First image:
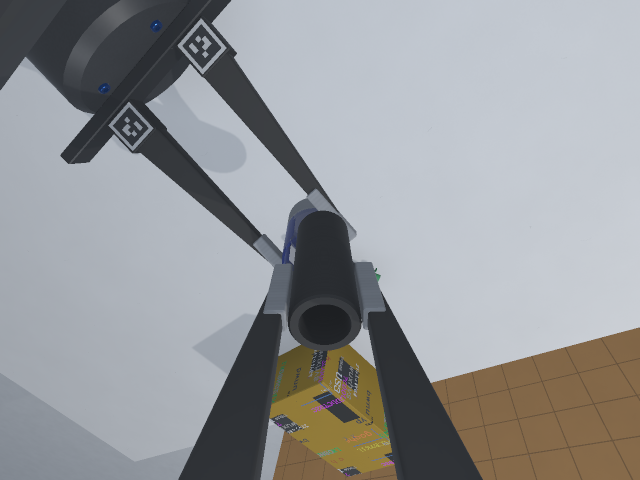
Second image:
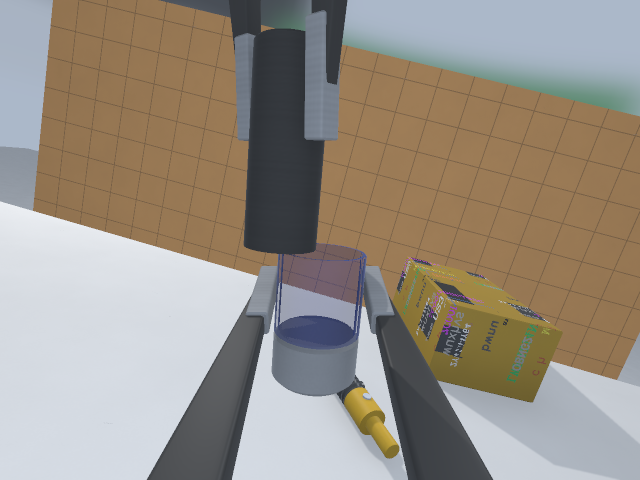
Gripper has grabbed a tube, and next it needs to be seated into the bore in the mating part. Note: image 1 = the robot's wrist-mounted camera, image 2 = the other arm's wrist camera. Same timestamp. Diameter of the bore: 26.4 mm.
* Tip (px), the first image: (322, 233)
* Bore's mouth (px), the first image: (313, 261)
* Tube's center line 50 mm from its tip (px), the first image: (324, 308)
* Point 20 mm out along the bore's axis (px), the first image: (312, 286)
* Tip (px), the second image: (280, 246)
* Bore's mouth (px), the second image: (322, 251)
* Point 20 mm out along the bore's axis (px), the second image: (327, 189)
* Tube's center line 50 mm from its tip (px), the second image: (291, 72)
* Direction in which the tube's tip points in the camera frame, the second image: [-0.08, 0.98, 0.16]
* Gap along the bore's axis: 2.1 mm
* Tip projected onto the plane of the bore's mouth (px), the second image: (279, 253)
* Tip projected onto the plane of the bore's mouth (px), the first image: (322, 231)

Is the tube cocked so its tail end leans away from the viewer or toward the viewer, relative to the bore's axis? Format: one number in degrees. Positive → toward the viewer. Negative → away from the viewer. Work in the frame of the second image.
-0.4

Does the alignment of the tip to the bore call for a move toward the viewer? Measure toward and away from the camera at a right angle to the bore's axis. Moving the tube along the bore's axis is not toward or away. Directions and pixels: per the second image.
No

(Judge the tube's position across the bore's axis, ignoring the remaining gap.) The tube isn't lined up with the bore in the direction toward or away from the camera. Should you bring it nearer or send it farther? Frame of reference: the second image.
Farther

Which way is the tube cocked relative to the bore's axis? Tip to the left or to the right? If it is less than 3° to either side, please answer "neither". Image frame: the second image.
neither

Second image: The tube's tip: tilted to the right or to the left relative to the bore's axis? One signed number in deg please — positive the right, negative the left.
-0.4

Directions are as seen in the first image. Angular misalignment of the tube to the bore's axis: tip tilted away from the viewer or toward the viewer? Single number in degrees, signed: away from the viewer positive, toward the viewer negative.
-0.5
